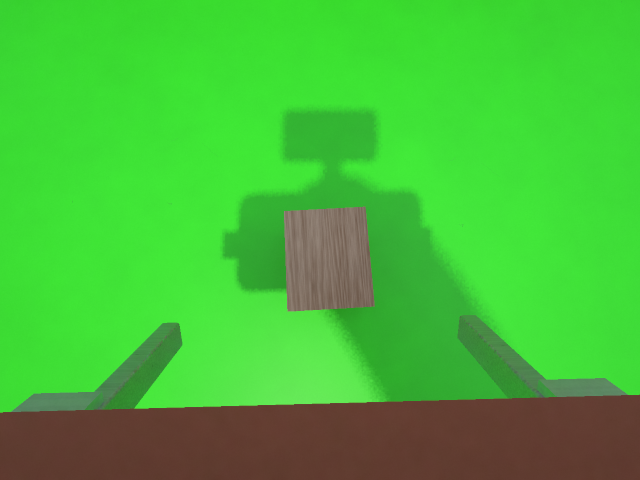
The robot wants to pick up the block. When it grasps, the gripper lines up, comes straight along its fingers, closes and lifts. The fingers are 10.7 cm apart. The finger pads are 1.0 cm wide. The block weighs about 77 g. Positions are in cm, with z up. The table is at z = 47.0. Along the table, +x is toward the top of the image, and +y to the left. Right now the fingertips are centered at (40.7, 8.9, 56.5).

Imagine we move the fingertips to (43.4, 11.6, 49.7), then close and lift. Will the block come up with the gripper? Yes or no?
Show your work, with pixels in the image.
Open fingertips: (194, 274) and (360, 270)
Their height above the table: 2.7 cm
Way in: a finger hits the block at (373, 290).
Answer: No
